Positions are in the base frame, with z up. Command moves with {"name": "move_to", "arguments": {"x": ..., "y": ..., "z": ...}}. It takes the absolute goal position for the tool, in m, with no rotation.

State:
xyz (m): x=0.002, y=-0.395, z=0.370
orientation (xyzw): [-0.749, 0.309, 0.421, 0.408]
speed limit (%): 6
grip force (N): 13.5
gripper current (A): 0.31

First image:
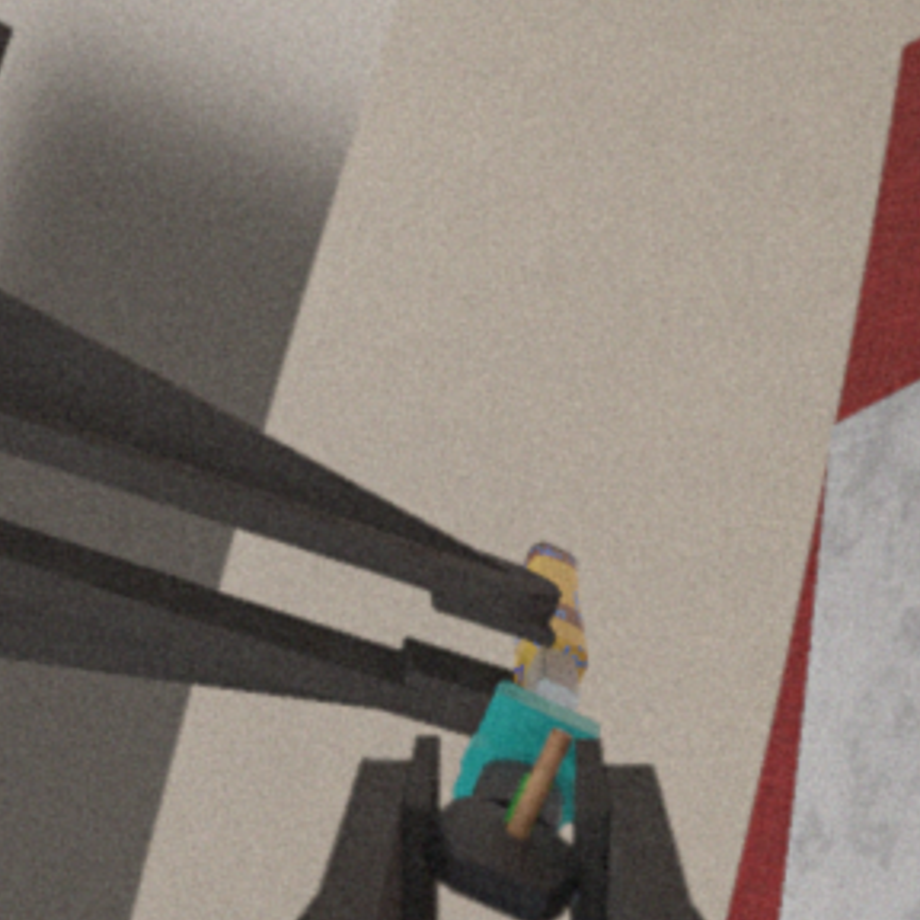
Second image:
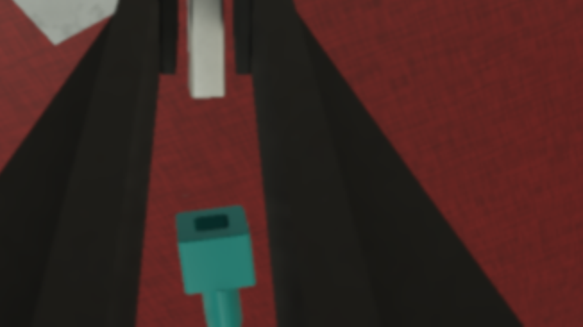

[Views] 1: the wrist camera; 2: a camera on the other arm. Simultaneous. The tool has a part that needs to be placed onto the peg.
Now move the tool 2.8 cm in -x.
{"name": "move_to", "arguments": {"x": -0.026, "y": -0.395, "z": 0.370}}
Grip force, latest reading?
13.5 N
